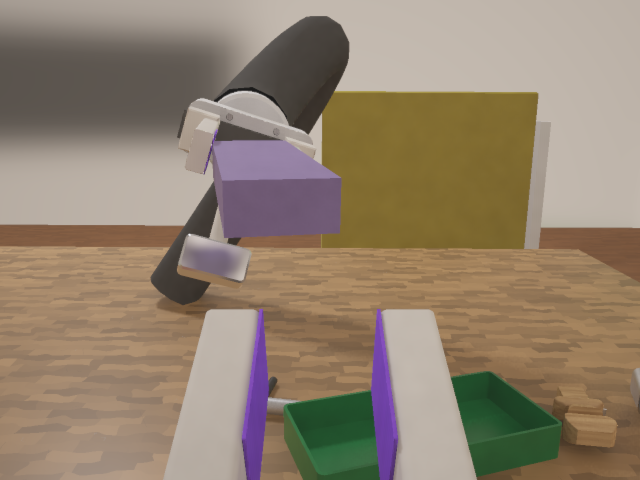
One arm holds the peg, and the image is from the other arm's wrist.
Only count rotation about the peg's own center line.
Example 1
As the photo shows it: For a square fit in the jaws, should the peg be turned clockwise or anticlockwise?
Clockwise
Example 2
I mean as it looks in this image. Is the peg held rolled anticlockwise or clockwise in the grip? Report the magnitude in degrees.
17 deg anticlockwise
